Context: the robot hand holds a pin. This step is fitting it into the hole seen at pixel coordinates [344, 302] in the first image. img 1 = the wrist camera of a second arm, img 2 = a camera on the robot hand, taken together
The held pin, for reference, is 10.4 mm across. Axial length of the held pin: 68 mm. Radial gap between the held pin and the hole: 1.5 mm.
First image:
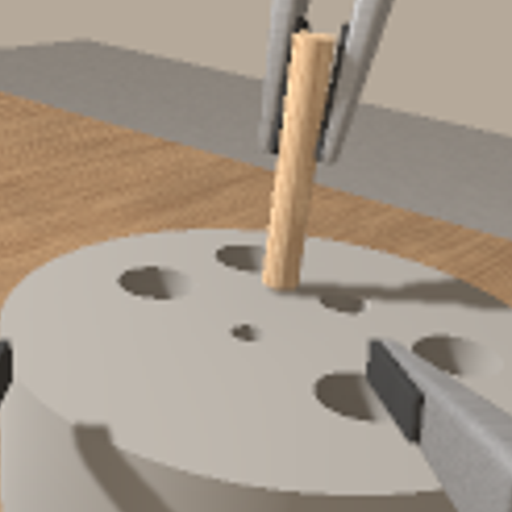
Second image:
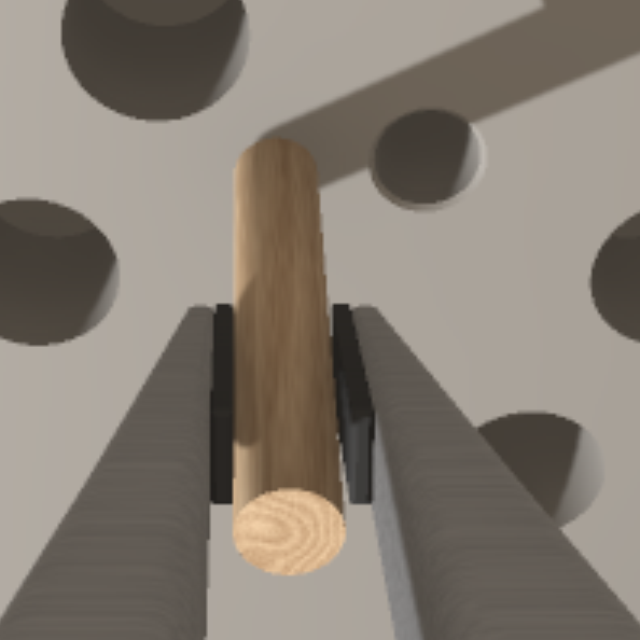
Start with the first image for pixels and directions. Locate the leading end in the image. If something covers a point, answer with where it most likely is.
(280, 282)

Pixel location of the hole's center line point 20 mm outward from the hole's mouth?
(356, 235)

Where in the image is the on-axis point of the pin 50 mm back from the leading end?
(305, 106)

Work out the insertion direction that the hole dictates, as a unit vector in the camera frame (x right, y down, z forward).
[-0.07, 0.88, 0.46]

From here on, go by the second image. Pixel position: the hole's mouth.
(427, 160)

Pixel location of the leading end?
(275, 174)

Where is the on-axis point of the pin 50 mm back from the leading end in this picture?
(285, 417)

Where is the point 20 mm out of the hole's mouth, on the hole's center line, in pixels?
(443, 244)

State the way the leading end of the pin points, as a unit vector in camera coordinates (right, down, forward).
[0.00, -0.56, 0.83]

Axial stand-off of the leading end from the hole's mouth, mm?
1.9 mm

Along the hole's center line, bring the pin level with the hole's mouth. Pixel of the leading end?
(275, 167)

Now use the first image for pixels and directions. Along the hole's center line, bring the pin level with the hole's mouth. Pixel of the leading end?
(279, 288)

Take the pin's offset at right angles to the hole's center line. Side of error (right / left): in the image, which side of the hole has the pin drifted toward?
Left

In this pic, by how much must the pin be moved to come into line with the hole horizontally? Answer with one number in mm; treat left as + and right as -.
-18.8 mm

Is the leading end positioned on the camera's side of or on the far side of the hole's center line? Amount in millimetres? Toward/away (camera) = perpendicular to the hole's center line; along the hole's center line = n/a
Far side, 3.1 mm

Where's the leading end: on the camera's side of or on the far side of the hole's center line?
Far side
